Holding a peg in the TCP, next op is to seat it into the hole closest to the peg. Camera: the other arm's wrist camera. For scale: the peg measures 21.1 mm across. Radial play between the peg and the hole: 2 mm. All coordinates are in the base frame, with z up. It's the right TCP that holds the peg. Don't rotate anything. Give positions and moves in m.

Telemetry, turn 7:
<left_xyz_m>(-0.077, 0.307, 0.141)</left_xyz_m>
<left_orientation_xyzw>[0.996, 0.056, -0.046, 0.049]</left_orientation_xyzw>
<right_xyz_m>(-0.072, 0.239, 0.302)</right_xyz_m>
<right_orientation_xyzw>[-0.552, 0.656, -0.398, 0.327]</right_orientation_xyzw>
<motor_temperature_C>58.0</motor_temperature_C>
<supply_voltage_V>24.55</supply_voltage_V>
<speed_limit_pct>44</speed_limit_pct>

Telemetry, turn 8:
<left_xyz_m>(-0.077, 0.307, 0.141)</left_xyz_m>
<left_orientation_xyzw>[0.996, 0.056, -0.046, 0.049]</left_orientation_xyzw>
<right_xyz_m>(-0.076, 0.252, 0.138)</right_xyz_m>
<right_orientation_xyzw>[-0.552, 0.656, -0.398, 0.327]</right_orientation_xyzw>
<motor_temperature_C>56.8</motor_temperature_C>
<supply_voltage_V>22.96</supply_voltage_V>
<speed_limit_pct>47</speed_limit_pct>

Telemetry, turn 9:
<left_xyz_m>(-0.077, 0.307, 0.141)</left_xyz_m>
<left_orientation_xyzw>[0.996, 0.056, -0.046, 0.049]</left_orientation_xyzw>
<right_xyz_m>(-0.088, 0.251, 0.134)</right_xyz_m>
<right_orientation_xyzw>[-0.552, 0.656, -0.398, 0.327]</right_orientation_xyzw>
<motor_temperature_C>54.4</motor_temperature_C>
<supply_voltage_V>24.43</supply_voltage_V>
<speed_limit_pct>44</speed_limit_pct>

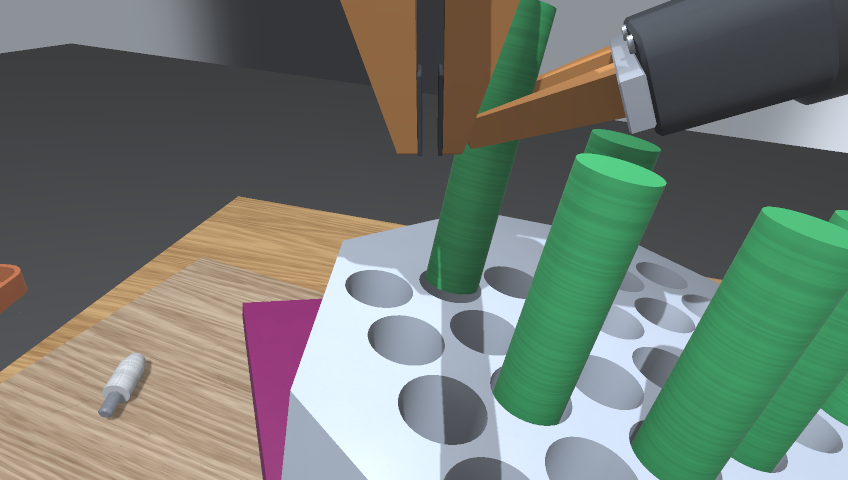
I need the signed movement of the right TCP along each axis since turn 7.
(-0.016, 0.012, -0.168)
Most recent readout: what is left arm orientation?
[0.996, 0.056, -0.046, 0.049]
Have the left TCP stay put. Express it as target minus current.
(0.000, 0.000, 0.000)
